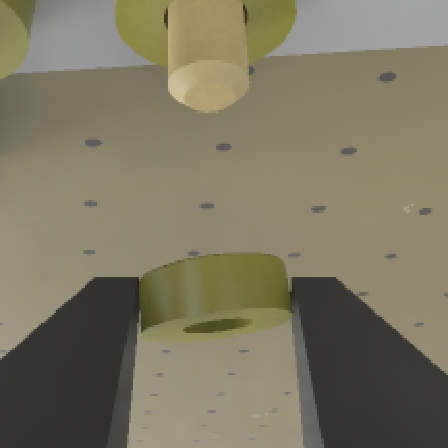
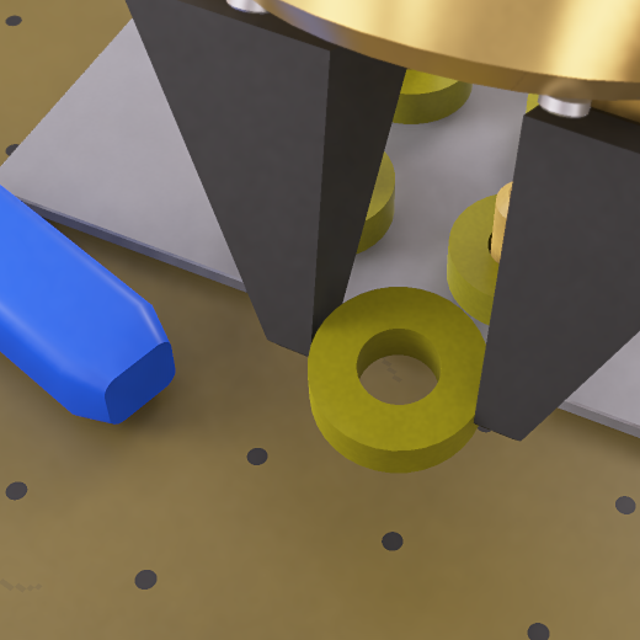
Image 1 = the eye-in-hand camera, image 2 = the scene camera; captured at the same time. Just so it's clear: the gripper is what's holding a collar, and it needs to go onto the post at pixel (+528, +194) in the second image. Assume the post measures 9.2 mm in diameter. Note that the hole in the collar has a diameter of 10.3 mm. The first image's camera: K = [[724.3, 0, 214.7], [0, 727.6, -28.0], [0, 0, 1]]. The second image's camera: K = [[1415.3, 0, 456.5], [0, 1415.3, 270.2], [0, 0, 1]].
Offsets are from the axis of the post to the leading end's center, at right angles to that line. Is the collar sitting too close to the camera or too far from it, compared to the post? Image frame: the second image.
Too close
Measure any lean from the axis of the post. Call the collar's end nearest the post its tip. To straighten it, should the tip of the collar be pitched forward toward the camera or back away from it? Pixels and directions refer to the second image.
The tip should be pitched forward toward the camera.
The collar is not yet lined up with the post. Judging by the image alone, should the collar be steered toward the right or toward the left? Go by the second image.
Toward the right
